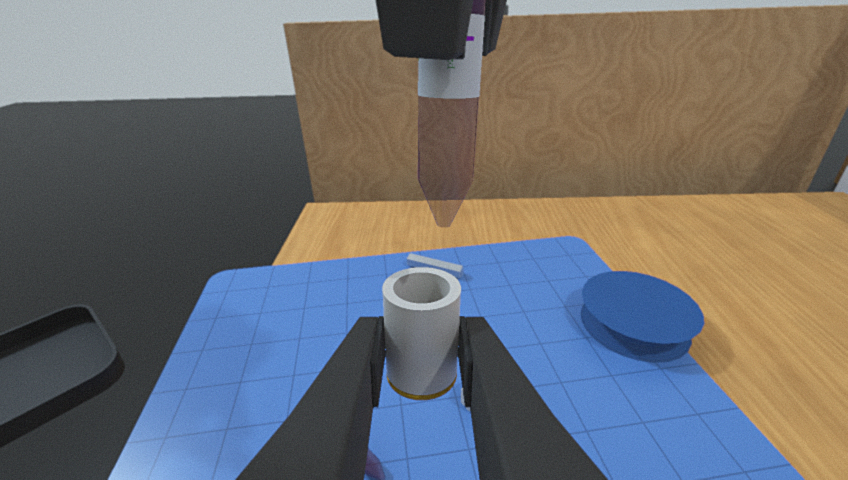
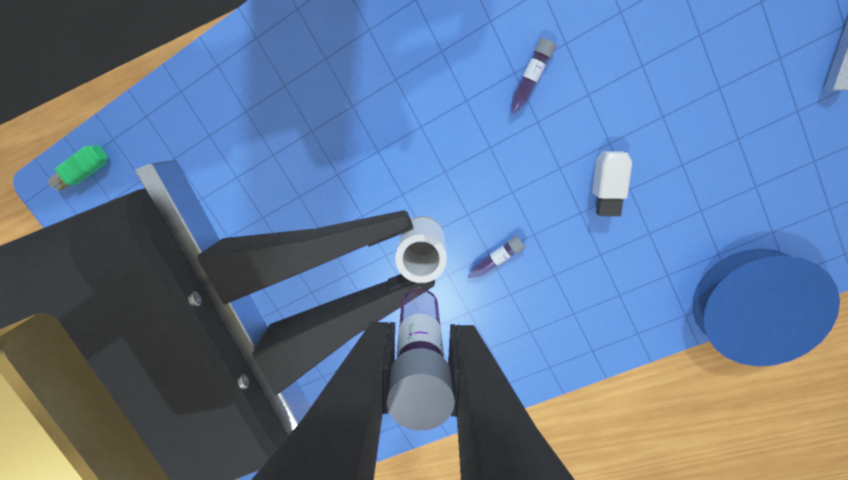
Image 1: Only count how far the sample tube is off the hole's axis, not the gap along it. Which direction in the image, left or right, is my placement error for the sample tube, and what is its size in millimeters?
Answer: Right, 4.6 mm

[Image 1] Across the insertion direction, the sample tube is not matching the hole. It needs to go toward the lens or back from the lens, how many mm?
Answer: Back from the lens, 1.8 mm.

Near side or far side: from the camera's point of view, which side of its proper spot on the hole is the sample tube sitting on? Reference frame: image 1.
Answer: Near side

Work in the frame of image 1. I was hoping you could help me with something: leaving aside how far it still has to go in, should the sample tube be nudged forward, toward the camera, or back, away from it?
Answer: back
